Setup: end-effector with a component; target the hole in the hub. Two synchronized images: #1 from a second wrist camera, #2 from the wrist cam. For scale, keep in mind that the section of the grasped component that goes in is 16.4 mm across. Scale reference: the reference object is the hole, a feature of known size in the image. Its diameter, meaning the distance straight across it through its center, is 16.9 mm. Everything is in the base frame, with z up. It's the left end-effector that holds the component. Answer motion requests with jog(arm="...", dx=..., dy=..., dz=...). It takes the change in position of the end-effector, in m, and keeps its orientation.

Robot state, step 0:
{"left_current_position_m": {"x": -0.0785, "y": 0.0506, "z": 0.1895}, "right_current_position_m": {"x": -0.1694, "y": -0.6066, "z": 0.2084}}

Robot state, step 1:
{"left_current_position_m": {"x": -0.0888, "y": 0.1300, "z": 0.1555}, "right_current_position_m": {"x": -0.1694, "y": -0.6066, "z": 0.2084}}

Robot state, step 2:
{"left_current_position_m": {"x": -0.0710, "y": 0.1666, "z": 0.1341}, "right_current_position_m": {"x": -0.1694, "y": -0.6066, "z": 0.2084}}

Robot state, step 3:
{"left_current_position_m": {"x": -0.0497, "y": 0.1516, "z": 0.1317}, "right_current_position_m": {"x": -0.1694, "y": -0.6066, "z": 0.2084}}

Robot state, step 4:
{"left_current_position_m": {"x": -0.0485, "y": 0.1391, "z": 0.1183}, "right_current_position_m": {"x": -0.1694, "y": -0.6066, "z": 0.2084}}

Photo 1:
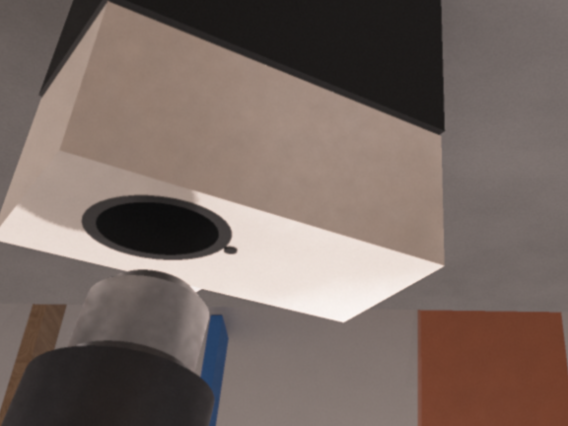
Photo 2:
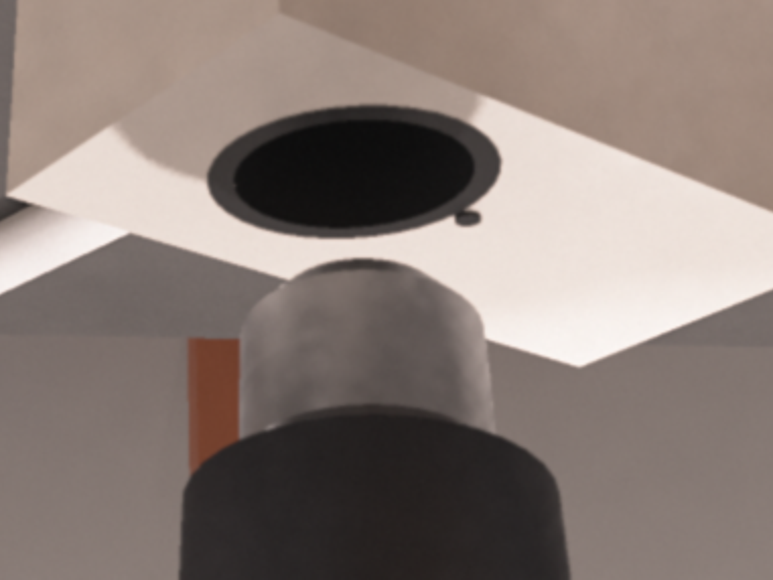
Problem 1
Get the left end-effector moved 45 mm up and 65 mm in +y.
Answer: jog(arm="left", dx=0.0000, dy=0.0650, dz=0.0450)

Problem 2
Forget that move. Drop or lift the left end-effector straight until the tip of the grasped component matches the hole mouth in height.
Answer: jog(arm="left", dx=0.0000, dy=0.0000, dz=-0.0079)
